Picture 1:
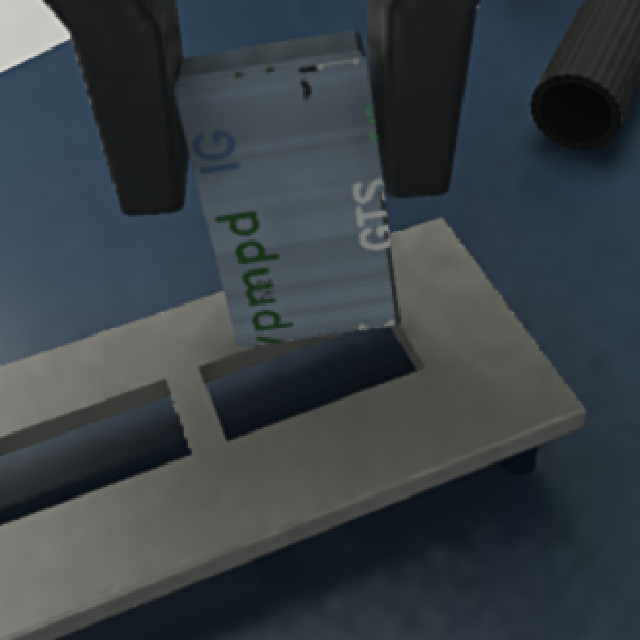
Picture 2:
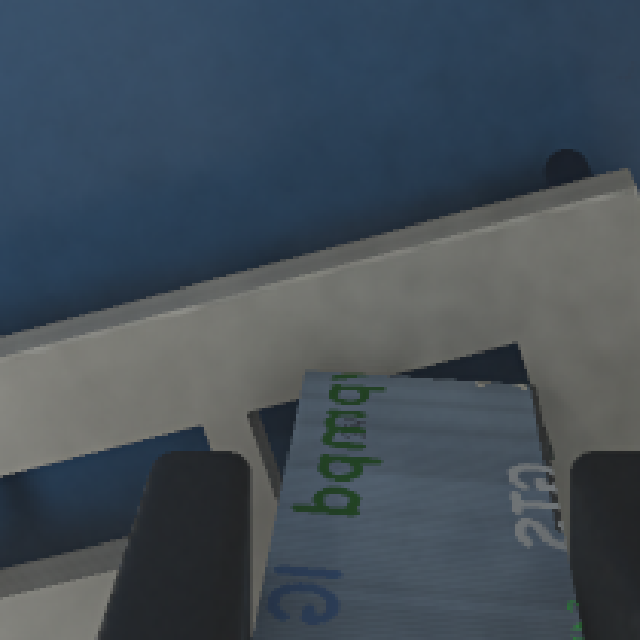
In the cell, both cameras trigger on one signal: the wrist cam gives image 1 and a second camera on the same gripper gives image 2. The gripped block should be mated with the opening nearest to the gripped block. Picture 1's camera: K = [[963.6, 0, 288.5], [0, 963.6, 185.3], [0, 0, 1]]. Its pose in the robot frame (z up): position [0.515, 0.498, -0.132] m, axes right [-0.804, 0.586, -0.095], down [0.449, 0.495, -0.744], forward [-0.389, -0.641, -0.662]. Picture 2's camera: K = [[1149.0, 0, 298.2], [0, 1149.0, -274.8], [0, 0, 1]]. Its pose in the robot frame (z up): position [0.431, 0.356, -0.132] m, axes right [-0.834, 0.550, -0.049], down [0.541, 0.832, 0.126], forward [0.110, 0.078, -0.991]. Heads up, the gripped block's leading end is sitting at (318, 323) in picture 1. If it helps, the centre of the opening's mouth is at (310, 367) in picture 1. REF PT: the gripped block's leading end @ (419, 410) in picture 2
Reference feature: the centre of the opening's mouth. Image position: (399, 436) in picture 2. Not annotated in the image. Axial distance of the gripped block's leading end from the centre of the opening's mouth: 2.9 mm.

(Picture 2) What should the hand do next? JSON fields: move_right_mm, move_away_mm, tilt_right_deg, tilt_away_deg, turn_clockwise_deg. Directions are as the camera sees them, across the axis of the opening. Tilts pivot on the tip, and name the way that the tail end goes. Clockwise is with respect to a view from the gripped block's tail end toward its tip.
{"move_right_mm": -2.0, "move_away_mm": 4.9, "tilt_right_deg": 3, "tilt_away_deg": 10, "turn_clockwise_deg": -18}

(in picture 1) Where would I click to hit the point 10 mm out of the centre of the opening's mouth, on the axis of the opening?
(304, 318)

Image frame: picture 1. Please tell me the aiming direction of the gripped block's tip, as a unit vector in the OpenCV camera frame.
[0.16, 0.84, 0.53]

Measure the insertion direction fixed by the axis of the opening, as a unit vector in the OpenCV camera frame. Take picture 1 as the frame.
[0.09, 0.74, 0.66]

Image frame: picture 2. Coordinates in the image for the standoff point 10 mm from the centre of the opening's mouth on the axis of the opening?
(404, 517)

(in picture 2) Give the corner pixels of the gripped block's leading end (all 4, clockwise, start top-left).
(313, 374), (527, 389), (527, 447), (313, 431)

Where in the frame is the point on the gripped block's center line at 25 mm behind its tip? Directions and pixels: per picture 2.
(418, 596)

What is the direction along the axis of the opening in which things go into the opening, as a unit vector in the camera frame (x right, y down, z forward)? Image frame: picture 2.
[0.05, -0.13, 0.99]

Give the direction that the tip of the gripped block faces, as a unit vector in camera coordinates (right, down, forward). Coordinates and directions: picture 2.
[0.11, 0.04, 0.99]

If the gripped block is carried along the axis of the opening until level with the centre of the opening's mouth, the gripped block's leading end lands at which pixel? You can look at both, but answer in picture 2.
(417, 389)

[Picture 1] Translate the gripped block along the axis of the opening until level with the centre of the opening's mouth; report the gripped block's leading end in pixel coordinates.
(320, 336)

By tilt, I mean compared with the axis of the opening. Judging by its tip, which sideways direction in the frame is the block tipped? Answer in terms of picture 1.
Right

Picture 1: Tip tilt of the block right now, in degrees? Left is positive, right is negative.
-3°

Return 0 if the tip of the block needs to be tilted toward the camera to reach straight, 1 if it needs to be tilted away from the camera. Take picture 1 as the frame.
1

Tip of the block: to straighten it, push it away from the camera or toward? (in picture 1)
Away
